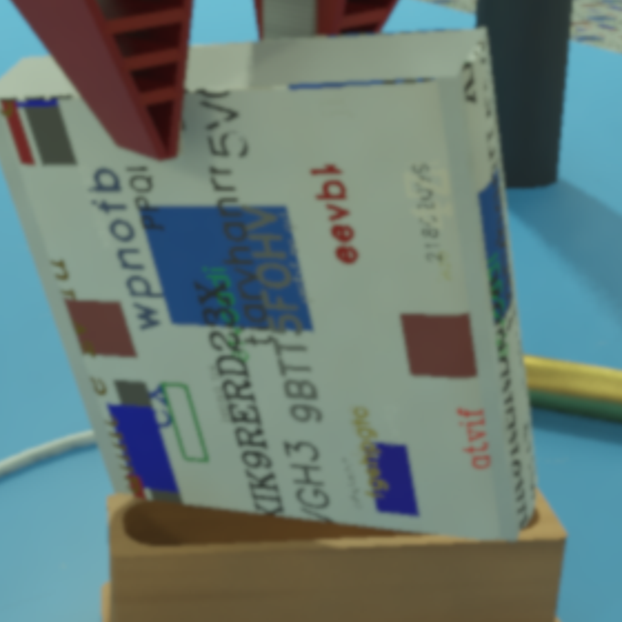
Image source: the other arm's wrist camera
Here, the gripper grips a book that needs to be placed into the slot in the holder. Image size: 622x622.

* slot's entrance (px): x=330, y=515
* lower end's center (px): x=316, y=487
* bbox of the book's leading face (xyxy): [112, 440, 544, 545]
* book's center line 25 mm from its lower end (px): x=293, y=388
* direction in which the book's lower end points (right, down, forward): [0.25, 0.79, 0.56]
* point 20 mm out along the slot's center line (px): x=334, y=429
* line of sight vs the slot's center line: 59.9 deg
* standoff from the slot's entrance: 10.7 mm
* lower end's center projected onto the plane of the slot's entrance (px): x=314, y=534

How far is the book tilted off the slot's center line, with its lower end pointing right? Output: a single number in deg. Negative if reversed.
+12.1

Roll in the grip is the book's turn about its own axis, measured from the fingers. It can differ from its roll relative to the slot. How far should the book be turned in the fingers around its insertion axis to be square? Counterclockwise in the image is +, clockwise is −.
-27.1°

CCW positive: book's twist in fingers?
+27.1°

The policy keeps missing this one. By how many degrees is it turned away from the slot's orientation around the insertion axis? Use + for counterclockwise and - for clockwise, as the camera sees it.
-30.5°

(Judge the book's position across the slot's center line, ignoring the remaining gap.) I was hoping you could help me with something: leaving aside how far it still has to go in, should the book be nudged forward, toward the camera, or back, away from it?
back

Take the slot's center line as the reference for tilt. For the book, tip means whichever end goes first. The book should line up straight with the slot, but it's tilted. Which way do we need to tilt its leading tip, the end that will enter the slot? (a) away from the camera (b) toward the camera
b

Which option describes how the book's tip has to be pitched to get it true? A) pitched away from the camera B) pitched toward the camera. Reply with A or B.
B

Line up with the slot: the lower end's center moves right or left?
right

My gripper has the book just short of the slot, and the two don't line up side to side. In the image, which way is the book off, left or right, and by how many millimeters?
Left, 3.1 mm
